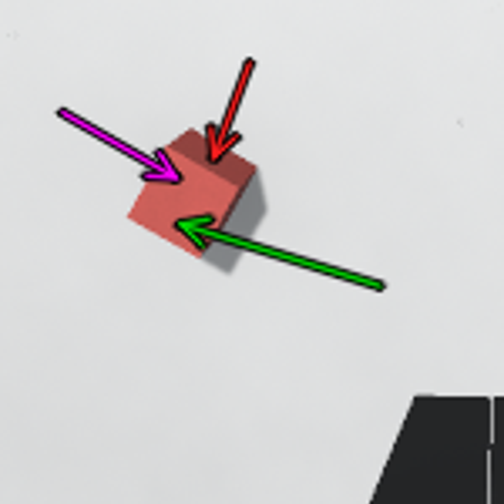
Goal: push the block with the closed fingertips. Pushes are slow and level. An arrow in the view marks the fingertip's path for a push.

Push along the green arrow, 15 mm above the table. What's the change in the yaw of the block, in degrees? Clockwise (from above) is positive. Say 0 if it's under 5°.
59
